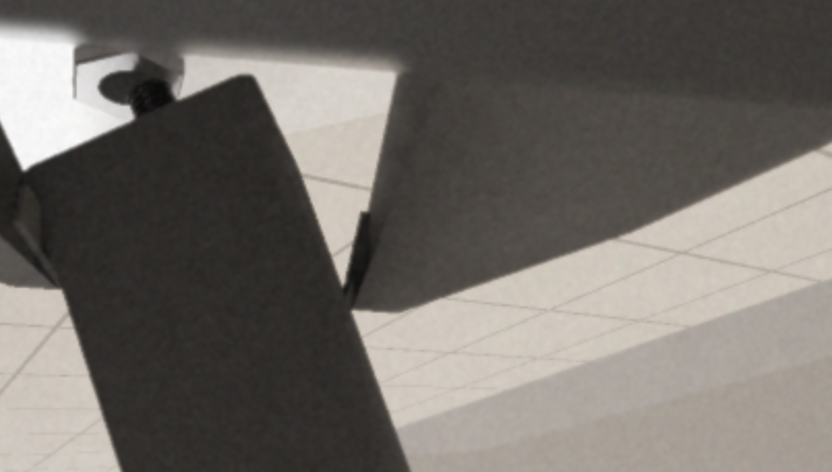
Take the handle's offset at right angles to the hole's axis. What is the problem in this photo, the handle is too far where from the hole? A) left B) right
B

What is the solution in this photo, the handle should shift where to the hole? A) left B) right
A

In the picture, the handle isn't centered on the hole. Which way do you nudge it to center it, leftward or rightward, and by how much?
Leftward, 2.6 mm

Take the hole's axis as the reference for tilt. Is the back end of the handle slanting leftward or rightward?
It slants rightward.

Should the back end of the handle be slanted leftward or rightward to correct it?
It should be slanted leftward.

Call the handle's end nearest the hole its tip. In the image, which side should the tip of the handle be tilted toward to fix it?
Right
